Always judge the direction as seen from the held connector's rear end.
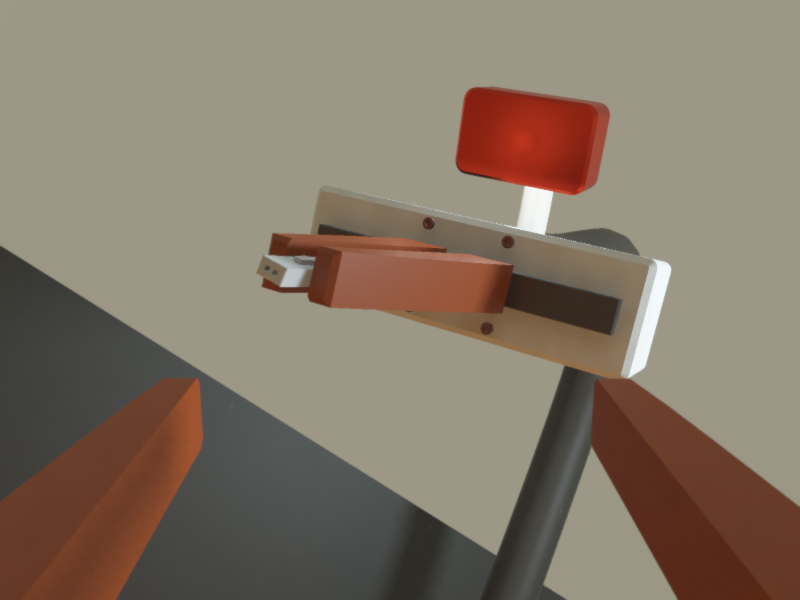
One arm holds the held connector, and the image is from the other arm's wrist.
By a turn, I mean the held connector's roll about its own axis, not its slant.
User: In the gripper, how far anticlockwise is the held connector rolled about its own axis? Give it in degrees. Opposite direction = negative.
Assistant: 12
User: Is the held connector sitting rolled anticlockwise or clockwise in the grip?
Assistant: Anticlockwise
